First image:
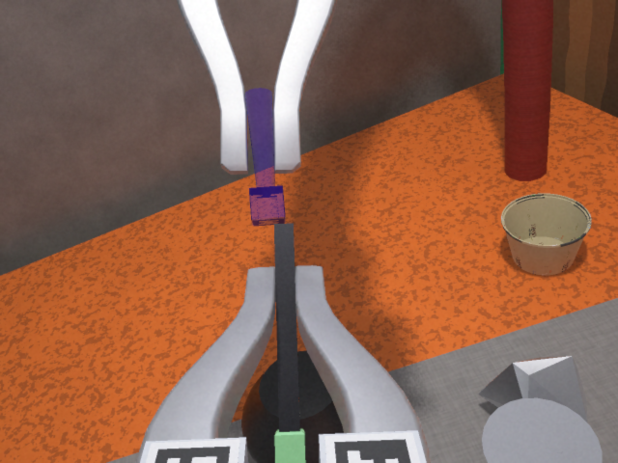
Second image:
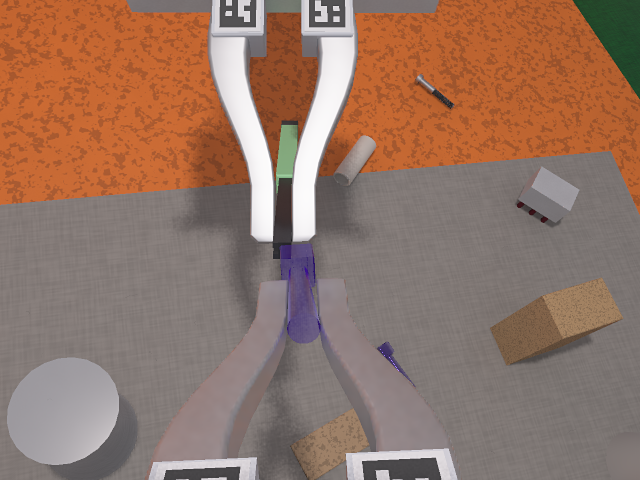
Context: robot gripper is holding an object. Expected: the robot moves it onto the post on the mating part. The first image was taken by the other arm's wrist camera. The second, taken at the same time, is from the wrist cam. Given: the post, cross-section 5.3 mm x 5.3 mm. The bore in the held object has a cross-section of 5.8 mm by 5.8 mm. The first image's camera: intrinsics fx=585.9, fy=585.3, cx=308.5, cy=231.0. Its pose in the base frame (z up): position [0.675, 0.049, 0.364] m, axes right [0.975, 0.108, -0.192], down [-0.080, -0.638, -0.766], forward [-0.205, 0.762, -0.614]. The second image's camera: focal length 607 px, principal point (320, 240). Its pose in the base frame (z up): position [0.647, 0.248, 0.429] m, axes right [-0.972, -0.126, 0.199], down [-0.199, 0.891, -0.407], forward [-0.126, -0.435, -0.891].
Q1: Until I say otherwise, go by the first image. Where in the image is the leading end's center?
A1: (268, 222)
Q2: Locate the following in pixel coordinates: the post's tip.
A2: (283, 225)
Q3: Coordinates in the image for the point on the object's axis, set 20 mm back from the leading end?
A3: (263, 154)
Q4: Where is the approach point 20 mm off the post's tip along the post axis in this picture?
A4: (282, 157)
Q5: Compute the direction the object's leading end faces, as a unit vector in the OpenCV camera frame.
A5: [0.09, 0.98, -0.16]
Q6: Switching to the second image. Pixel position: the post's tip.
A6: (281, 250)
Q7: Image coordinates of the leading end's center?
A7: (296, 258)
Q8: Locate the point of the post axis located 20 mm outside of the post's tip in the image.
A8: (279, 285)
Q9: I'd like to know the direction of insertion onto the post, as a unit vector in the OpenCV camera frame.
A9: [-0.03, -0.44, 0.90]
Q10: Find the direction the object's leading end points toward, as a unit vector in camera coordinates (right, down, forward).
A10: [-0.08, -0.40, 0.91]
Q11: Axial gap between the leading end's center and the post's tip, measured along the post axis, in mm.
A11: 2 mm
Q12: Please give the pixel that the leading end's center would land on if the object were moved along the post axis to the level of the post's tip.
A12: (296, 256)
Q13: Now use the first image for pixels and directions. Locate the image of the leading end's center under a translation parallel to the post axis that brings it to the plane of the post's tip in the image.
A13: (268, 227)
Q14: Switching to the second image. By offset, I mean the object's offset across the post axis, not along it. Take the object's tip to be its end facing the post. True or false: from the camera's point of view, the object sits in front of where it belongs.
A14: False
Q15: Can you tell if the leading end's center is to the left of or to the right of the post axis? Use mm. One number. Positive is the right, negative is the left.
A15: +4
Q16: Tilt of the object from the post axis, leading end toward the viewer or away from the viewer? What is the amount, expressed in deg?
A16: 2.7° away
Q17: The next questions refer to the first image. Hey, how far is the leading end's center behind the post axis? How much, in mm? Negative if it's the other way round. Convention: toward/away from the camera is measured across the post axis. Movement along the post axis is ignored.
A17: +2
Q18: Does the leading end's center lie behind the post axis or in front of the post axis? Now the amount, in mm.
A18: 2 mm behind
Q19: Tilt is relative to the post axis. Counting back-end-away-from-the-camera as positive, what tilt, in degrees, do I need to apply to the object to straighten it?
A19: 2.4 degrees
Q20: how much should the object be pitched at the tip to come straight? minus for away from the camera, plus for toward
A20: +2.4°
